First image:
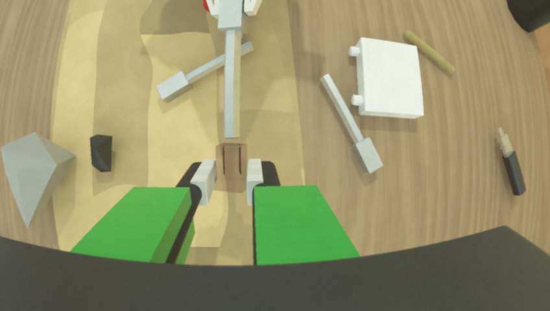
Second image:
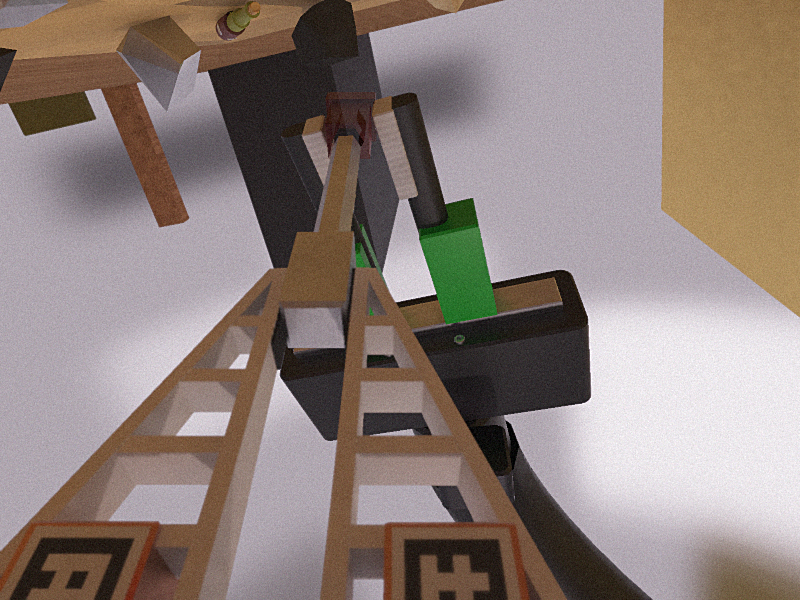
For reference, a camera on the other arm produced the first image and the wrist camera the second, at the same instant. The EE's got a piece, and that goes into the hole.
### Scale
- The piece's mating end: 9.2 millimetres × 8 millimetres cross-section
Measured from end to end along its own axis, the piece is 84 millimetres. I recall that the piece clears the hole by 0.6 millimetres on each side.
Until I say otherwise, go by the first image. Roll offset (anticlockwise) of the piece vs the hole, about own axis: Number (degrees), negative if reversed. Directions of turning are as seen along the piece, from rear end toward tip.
0
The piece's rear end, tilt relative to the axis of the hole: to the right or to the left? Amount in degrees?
0 deg
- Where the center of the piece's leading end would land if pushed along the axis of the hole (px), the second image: x=347, y=141
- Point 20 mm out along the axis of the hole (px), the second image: x=342, y=169
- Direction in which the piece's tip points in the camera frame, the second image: [0.01, -0.64, 0.77]
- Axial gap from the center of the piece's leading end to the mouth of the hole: 4.0 mm
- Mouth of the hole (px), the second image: x=347, y=141
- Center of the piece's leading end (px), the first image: x=231, y=137
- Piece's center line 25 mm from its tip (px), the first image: x=231, y=91
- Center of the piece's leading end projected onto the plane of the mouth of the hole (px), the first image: x=231, y=144
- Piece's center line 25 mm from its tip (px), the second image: x=340, y=184
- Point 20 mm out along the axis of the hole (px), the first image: x=231, y=108
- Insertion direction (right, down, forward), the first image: [-0.02, 0.98, 0.18]
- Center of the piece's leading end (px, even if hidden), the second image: x=346, y=147
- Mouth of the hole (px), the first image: x=231, y=144
